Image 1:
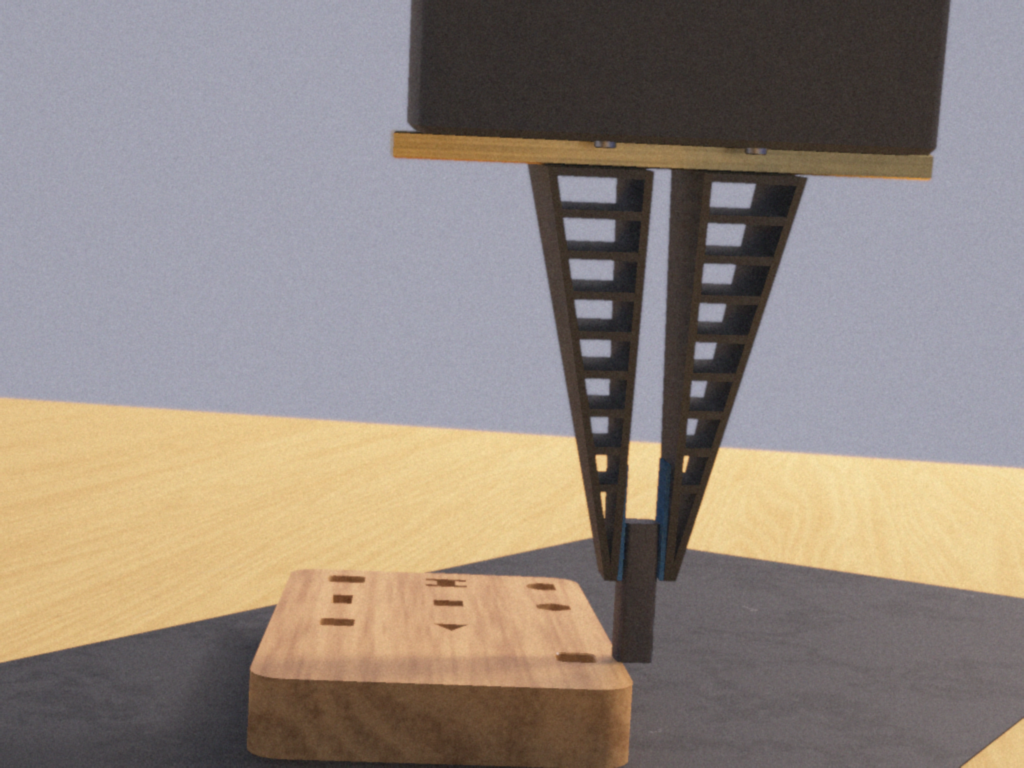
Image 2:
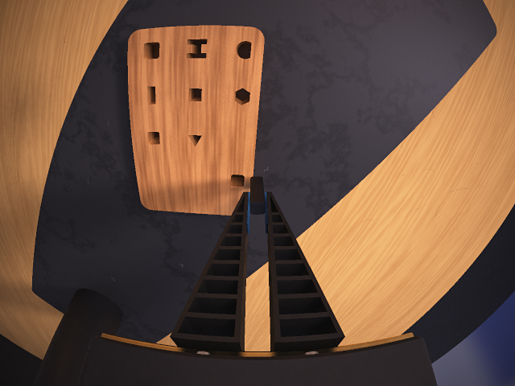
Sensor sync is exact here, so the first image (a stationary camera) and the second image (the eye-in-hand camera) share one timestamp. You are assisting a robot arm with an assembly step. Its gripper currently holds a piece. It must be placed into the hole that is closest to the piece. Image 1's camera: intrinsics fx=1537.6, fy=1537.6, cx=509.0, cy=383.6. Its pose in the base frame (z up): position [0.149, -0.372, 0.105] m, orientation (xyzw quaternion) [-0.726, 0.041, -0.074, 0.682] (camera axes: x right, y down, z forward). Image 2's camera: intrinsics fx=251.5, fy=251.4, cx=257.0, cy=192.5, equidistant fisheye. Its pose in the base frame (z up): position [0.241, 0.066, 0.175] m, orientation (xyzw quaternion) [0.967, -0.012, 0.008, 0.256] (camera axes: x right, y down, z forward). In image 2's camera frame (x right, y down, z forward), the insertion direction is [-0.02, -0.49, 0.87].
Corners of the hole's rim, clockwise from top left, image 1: (554, 652), (592, 653), (597, 662), (558, 661)
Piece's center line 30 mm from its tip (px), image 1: (638, 535)
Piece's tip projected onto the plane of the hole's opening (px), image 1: (631, 659)
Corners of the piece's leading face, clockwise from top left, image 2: (250, 176), (263, 176), (262, 187), (250, 187)
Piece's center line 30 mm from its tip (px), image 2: (257, 205)
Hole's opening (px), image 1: (575, 657)
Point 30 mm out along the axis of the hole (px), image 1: (582, 534)

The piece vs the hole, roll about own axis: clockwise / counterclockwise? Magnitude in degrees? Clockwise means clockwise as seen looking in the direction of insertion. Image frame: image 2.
Counterclockwise, 5°
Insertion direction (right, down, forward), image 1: [-0.05, 1.00, 0.06]
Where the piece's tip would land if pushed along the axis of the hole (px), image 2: (256, 182)
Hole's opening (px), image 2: (237, 181)
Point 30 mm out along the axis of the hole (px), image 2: (234, 203)
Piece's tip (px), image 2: (256, 182)

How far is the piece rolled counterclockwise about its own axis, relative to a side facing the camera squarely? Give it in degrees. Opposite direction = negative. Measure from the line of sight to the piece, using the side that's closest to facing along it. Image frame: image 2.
-2
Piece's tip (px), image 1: (631, 658)
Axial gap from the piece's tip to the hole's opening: 0 mm

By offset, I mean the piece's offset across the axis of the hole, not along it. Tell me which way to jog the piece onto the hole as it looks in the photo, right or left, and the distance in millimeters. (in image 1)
Left, 13 millimeters

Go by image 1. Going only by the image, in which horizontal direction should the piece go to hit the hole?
Leftward
